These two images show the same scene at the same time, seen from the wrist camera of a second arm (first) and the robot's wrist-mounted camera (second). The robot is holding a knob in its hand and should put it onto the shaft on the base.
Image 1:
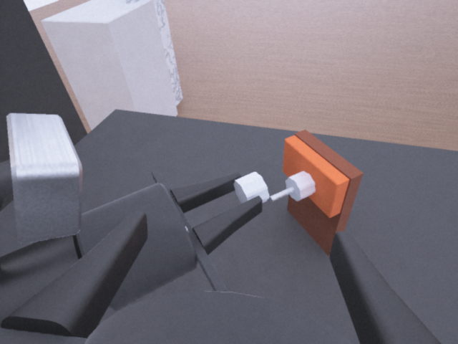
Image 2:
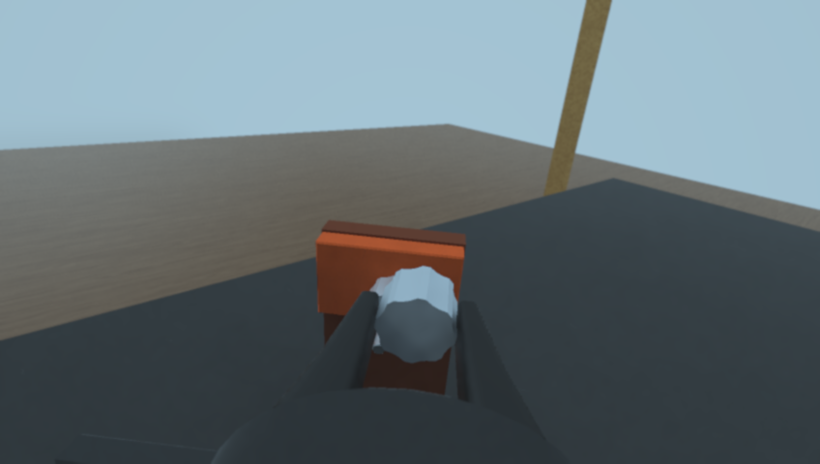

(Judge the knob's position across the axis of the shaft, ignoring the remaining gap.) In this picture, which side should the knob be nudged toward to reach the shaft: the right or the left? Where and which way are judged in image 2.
It should be nudged toward the left.

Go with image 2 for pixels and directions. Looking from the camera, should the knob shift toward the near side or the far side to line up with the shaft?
Far side

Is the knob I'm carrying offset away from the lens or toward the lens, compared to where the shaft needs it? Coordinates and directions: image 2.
It's offset toward the lens.

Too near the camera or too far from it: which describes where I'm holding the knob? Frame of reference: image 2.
Too near the camera.

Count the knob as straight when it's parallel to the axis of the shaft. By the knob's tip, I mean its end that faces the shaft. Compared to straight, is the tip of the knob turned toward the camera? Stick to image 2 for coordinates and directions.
Yes

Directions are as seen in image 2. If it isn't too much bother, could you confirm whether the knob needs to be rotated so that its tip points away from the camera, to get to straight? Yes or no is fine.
Yes

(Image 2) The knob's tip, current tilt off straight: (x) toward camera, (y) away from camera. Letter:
x
